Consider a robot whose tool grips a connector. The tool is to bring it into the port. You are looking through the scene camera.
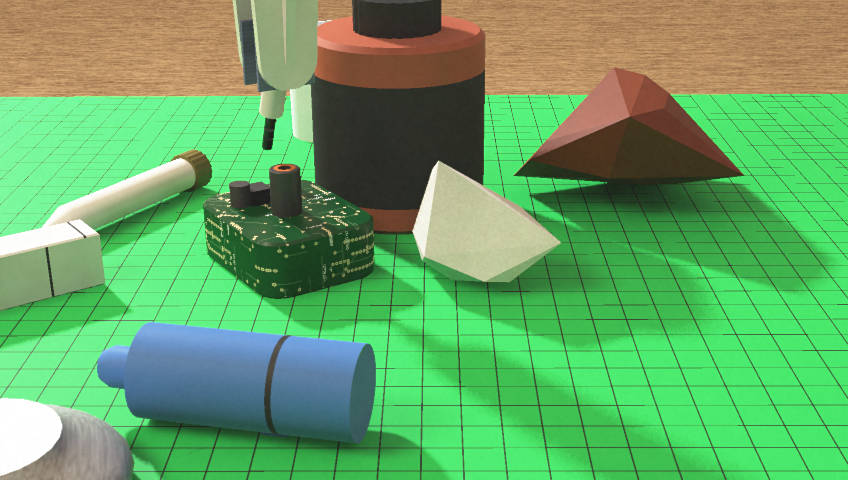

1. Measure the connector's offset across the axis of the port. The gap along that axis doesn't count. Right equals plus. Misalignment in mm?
-5 mm

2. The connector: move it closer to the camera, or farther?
Closer

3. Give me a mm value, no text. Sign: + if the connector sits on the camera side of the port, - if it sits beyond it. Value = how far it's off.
-13

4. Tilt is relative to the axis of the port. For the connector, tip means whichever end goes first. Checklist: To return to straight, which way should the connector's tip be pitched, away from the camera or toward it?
The tip should be pitched 17° toward the camera.

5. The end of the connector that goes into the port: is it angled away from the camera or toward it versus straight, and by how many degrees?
Away from the camera, 17°

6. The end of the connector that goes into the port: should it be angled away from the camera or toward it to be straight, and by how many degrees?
Toward the camera, 17°

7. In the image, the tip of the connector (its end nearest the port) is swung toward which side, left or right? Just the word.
left

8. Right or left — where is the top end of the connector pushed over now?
It is pushed over to the right.
